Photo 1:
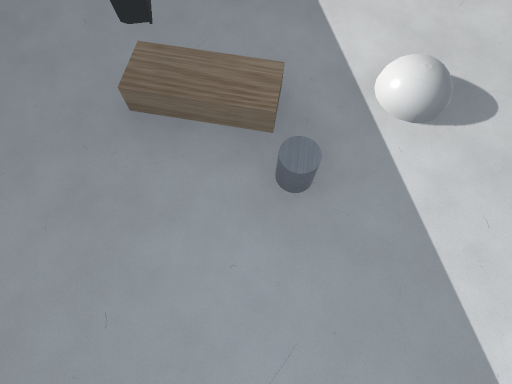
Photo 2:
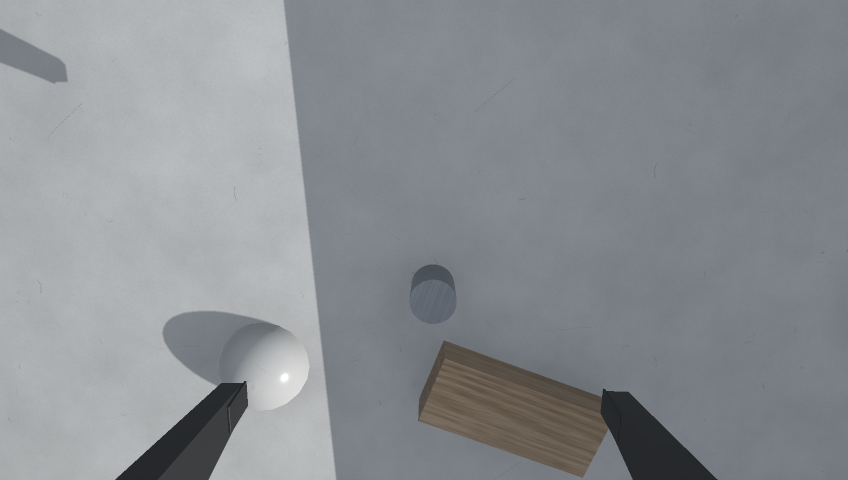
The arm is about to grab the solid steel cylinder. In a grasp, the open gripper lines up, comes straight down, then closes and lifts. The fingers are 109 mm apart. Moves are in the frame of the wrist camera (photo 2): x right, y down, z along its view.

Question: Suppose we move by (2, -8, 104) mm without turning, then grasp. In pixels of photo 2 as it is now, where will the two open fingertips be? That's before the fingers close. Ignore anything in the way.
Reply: (318, 317) and (537, 322)

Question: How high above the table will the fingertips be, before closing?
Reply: 11 mm

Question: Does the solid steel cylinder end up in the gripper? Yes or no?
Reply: No

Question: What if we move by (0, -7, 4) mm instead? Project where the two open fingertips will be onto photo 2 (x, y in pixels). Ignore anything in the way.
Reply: (251, 367) and (597, 375)

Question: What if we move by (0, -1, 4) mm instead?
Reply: (251, 387) and (597, 395)

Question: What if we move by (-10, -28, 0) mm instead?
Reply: (215, 301) and (569, 308)

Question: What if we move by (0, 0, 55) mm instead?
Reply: (291, 355) and (557, 361)

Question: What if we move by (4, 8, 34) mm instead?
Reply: (289, 387) and (583, 394)

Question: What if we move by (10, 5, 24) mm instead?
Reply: (299, 388) and (608, 395)

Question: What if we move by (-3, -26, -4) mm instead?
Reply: (234, 310) and (596, 317)
